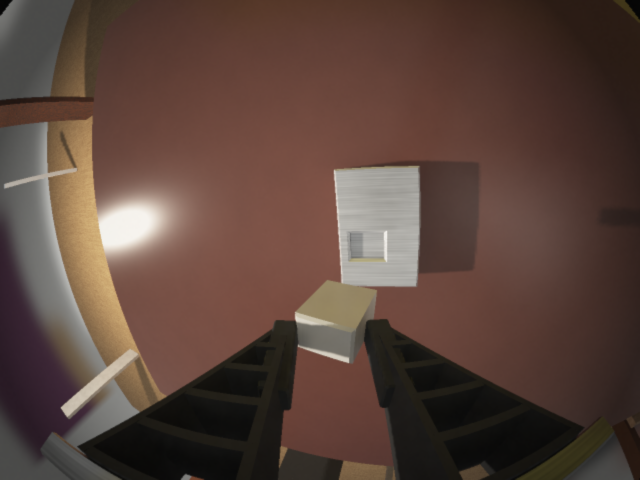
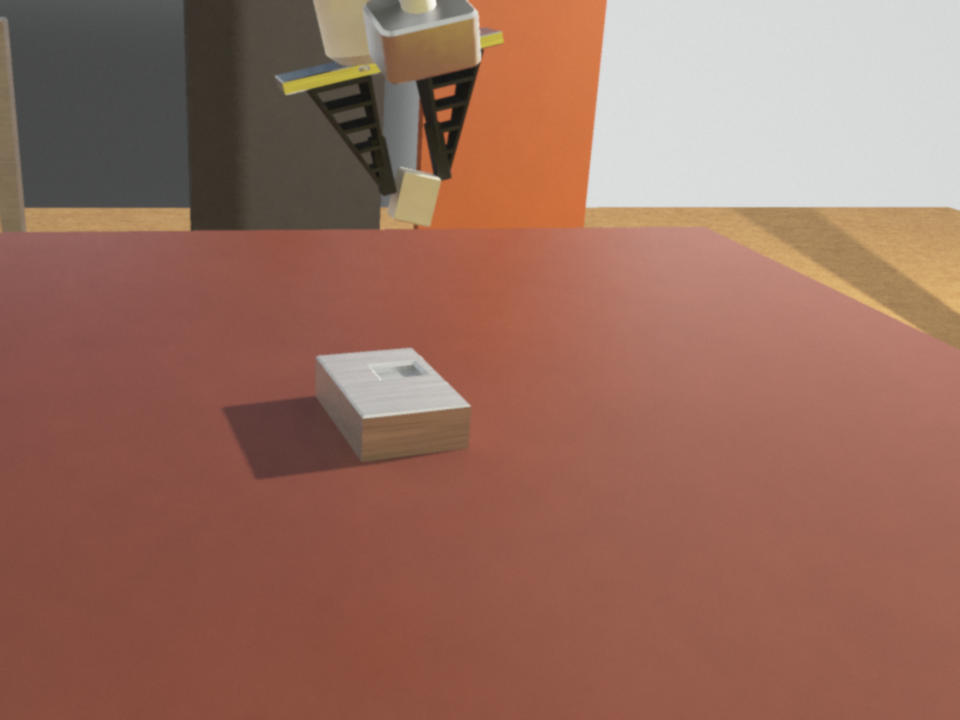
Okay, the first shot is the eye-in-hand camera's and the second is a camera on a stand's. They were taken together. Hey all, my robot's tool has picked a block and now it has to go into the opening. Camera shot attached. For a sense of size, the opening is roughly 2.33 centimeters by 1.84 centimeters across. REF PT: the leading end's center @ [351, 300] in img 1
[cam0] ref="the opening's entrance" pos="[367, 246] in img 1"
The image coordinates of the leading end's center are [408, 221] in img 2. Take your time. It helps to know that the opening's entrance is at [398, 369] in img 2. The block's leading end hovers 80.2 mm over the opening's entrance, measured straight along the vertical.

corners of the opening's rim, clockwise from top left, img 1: [349, 233], [384, 233], [384, 259], [350, 259]
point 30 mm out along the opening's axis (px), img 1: [363, 263]
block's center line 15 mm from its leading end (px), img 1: [335, 323]
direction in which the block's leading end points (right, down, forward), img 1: [0.44, -0.32, 0.84]
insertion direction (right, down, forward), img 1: [0.25, -0.32, 0.91]
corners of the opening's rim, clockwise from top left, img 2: [371, 365], [413, 361], [425, 373], [382, 377]
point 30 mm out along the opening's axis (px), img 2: [400, 314]
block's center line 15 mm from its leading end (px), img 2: [415, 191]
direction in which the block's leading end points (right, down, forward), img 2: [-0.25, 0.94, 0.25]
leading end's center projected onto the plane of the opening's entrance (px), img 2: [401, 373]
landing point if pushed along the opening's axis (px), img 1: [366, 239]

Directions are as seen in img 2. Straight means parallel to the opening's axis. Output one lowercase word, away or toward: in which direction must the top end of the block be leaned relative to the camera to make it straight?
toward

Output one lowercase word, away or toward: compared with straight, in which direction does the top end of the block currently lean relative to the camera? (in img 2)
away

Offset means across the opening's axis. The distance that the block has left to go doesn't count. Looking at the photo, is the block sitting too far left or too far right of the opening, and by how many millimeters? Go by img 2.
Too far right, 2 mm

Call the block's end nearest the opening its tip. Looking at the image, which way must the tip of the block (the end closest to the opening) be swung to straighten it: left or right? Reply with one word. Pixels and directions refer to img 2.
right

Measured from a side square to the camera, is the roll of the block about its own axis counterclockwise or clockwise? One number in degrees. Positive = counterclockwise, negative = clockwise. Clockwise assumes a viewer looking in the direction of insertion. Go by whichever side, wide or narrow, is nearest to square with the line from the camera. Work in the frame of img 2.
+17

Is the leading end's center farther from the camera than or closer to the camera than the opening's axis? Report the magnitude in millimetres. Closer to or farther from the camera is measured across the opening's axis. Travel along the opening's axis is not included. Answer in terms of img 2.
5 mm closer

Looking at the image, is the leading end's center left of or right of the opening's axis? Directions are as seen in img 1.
left

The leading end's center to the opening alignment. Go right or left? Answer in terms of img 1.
right
